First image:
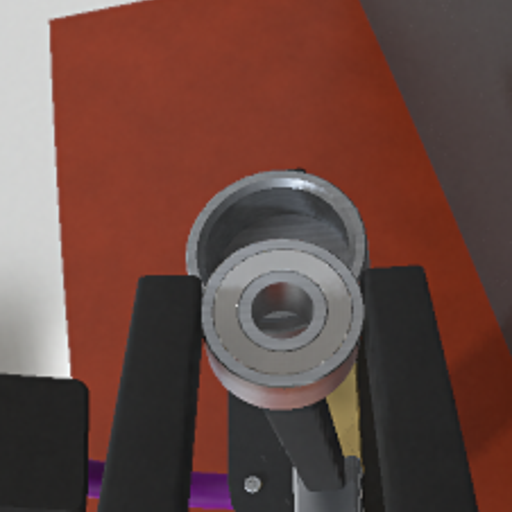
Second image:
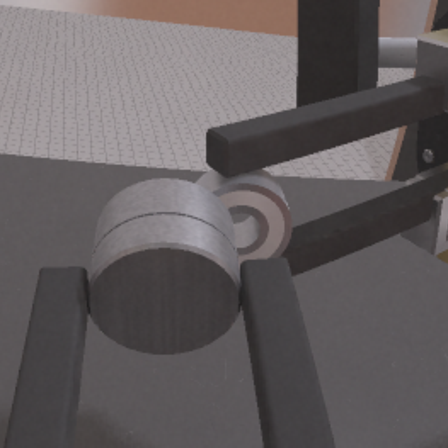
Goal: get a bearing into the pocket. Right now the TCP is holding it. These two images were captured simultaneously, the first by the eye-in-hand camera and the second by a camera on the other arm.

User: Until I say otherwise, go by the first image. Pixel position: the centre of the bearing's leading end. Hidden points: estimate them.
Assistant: (282, 337)

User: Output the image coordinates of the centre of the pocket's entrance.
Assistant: (275, 247)

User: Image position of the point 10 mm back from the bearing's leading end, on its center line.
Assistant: (282, 315)

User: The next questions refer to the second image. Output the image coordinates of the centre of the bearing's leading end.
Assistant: (240, 230)

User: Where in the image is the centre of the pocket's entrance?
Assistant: (165, 234)

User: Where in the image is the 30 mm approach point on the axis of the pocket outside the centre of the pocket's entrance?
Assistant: (165, 167)

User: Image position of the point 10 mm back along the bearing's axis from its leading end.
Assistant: (236, 211)

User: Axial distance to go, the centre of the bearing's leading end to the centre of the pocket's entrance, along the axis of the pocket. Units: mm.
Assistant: 2 mm

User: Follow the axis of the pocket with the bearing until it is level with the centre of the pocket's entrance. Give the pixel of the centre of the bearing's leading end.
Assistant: (240, 235)

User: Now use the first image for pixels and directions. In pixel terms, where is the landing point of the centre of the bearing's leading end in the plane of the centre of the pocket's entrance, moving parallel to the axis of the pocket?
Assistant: (283, 340)

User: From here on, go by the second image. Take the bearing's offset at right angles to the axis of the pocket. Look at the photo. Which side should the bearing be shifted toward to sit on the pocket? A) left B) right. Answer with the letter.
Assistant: A

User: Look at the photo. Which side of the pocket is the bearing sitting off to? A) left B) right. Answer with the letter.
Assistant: B

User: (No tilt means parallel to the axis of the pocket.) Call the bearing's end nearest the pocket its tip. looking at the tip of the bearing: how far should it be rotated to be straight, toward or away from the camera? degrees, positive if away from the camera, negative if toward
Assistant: +7°

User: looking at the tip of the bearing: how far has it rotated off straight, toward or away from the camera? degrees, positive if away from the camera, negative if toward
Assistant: -7°
